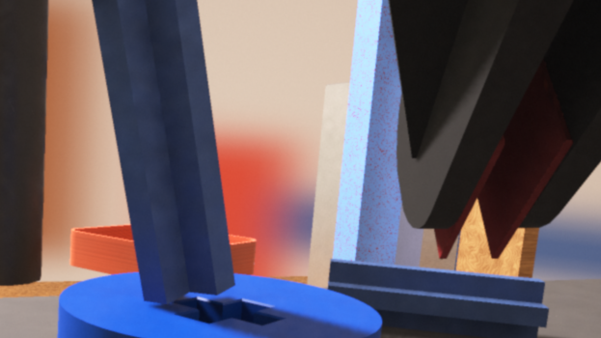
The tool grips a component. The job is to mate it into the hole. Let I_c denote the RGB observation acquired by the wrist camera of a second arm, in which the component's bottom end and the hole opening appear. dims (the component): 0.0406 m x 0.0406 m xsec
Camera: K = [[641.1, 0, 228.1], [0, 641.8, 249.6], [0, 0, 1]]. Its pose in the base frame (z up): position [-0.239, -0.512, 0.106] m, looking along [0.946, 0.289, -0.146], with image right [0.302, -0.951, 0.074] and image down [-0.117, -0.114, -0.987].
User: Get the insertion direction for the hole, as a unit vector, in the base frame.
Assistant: [0.00, 0.00, -1.00]

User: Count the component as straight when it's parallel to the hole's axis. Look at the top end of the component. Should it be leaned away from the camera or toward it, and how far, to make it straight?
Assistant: Away from the camera, 6 degrees

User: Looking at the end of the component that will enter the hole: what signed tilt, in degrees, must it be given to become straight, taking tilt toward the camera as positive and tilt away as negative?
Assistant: 6°
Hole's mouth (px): (227, 310)

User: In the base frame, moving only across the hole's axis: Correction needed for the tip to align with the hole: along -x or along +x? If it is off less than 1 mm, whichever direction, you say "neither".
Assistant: -x

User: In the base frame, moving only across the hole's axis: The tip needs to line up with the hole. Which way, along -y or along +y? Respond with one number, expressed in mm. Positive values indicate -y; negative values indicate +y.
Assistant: 19.5
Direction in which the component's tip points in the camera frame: [0.13, 0.96, 0.25]
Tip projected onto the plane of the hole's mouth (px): (186, 300)
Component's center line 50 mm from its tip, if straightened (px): (195, 165)
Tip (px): (187, 286)
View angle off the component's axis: 73°
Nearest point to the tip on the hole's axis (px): (228, 294)

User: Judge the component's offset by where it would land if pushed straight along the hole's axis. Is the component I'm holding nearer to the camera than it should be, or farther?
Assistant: It's farther than it should be.

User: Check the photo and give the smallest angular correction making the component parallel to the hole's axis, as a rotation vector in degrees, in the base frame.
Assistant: [9, 10, 0]
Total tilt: 13°
